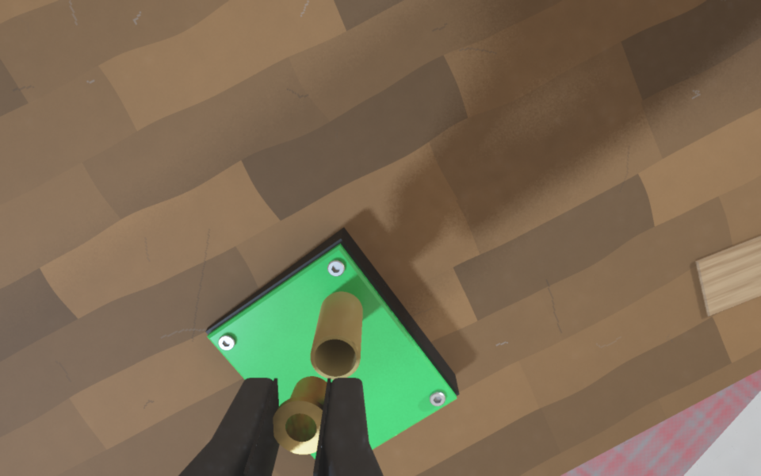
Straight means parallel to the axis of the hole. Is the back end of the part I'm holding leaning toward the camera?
Yes.

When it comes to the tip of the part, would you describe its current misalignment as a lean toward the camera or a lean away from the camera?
Away

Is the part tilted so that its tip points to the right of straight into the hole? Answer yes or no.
yes

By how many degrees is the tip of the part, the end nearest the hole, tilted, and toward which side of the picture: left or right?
5° to the right

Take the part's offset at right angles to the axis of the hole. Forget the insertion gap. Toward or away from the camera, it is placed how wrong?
Too far away from the camera

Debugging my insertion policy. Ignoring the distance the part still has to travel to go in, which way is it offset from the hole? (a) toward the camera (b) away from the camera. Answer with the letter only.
b

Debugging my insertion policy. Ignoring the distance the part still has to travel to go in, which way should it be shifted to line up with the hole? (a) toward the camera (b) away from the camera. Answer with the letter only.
a

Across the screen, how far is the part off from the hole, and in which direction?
4.6 mm to the left

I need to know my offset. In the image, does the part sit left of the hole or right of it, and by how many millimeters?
Left of it, 4.6 mm
